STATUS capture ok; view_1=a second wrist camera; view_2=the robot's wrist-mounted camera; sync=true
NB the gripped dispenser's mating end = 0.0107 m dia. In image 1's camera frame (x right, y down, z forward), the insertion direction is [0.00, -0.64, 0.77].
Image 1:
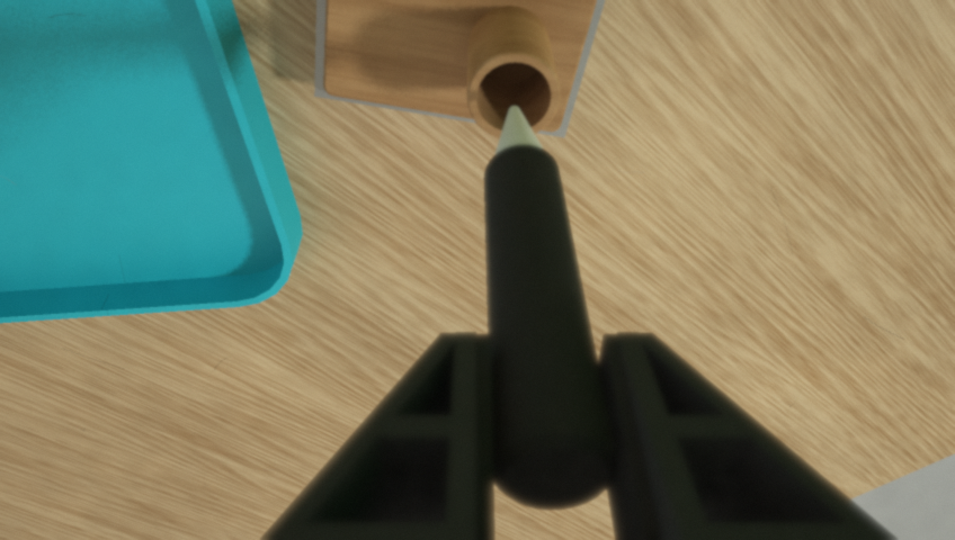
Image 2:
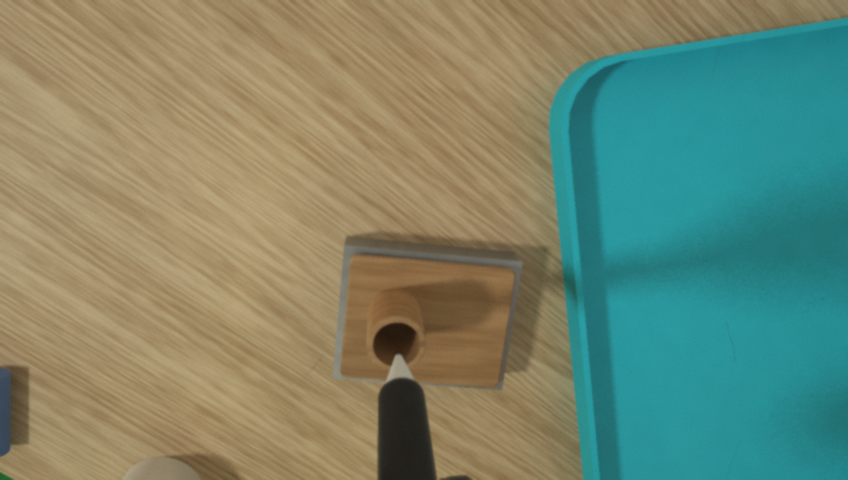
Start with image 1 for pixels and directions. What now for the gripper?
It's lined up and straight, so slide it straight in.

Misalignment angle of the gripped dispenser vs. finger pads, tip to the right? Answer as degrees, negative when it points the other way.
0
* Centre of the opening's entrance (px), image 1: [513, 98]
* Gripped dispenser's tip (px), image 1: [514, 110]
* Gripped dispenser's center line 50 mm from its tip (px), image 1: [532, 274]
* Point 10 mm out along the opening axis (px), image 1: [515, 120]
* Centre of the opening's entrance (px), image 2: [396, 344]
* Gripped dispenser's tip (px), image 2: [398, 357]
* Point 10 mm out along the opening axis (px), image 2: [397, 358]
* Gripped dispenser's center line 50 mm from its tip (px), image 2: [405, 455]
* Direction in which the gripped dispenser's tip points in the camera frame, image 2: [-0.07, -0.24, 0.97]
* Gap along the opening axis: 8 mm
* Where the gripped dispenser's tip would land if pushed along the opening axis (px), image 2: [397, 347]
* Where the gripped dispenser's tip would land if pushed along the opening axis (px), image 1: [512, 94]
